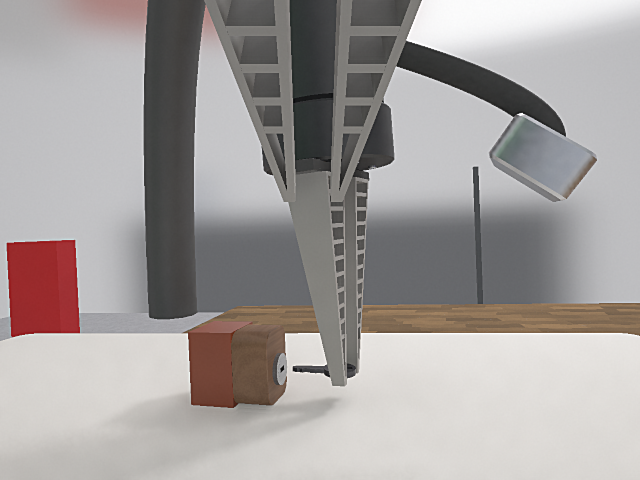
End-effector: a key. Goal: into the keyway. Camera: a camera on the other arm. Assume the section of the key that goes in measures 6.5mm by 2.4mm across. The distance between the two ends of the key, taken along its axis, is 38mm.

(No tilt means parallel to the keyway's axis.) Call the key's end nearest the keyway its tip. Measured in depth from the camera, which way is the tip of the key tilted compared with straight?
Toward the camera
